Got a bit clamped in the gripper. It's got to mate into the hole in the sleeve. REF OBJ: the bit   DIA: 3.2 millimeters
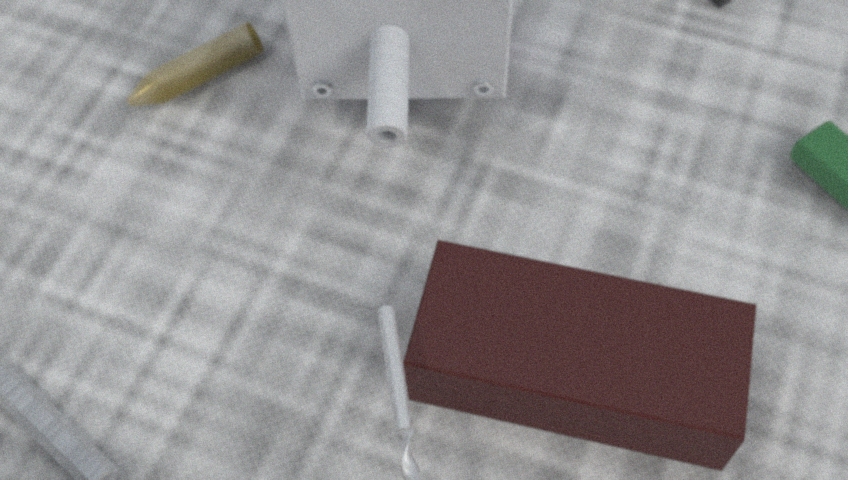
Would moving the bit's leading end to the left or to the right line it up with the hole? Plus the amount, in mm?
Left, 0.8 mm
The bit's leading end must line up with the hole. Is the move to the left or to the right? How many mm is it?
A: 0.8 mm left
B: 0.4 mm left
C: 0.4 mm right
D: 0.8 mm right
A
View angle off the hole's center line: 53°
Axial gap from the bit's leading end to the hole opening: 36.2 mm
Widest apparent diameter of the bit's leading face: 17 px
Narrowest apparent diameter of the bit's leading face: 8 px
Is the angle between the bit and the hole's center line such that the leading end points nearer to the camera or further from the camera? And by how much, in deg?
Further, 1°
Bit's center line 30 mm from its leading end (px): [408, 458]
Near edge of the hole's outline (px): [386, 130]
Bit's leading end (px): [385, 308]
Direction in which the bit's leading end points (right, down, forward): [-0.15, -0.84, 0.52]
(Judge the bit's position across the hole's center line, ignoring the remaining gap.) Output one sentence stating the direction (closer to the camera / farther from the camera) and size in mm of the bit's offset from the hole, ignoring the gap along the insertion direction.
The bit is 6.2 mm farther from the camera.
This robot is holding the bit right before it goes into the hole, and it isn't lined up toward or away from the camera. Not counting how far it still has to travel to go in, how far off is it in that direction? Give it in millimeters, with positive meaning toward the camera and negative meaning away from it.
-6.2 mm
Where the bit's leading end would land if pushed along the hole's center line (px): [390, 155]
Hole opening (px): [386, 137]
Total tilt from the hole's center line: 9°
